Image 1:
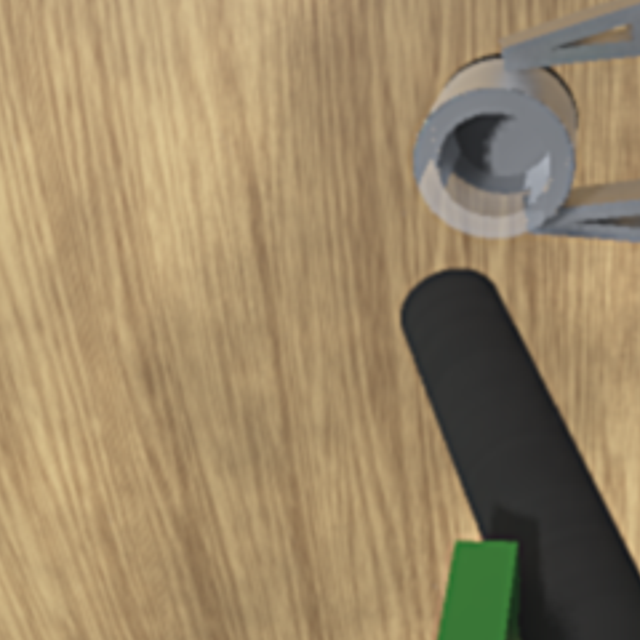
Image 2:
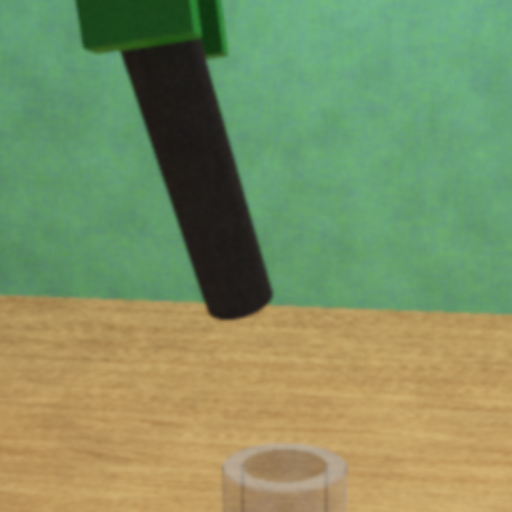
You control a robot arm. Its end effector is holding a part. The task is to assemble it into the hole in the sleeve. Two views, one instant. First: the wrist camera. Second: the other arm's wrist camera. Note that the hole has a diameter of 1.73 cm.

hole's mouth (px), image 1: x=493, y=165
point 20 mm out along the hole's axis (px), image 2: x=284, y=368

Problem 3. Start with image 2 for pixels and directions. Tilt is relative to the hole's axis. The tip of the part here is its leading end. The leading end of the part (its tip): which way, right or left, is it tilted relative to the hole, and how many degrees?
Right, 14°

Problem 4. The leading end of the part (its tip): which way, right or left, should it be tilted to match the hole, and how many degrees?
Left, 14°
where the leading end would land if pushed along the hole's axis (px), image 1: x=475, y=220
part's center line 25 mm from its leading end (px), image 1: x=506, y=437
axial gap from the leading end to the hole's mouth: 33 mm

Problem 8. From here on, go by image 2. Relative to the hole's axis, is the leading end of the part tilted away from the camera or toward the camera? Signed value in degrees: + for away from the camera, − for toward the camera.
20

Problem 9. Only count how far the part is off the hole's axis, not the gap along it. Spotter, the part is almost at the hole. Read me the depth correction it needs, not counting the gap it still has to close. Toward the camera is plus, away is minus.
+4 mm

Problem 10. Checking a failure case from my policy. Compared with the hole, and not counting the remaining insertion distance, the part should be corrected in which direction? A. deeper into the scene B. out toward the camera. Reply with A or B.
B

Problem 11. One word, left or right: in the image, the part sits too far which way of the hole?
left
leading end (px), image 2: x=240, y=301
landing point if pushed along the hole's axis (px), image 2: x=241, y=457
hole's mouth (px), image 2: x=284, y=465
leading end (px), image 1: x=450, y=310

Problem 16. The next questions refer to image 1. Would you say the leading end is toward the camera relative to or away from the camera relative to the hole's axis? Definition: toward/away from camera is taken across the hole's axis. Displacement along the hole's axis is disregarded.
away

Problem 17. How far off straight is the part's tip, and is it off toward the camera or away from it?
5°, toward the camera
